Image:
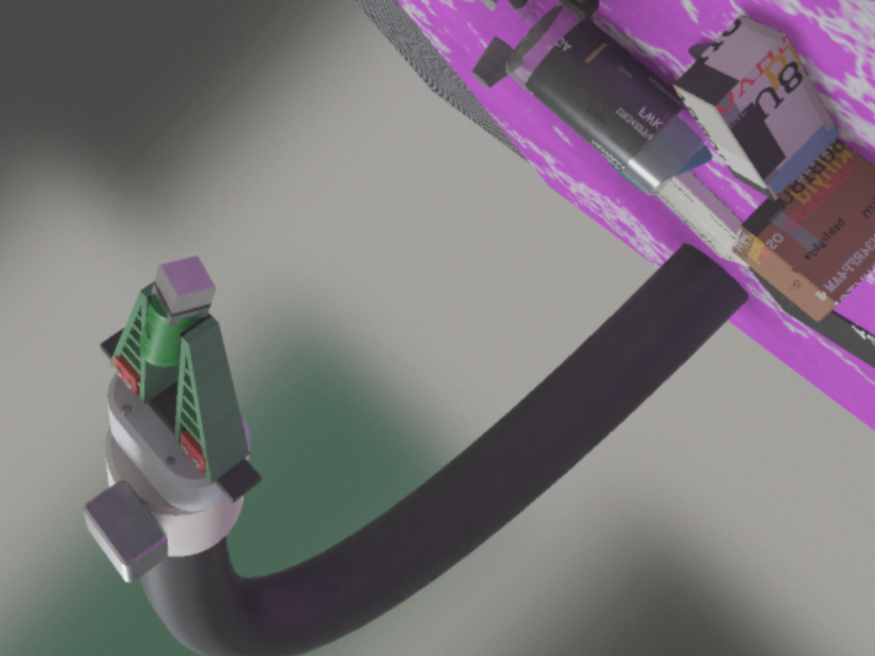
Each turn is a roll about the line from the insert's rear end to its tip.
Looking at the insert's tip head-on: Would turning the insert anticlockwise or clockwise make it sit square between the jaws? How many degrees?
14° anticlockwise
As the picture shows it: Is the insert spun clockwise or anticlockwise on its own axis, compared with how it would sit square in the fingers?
Clockwise
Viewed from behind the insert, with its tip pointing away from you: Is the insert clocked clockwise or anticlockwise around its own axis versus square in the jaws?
Anticlockwise
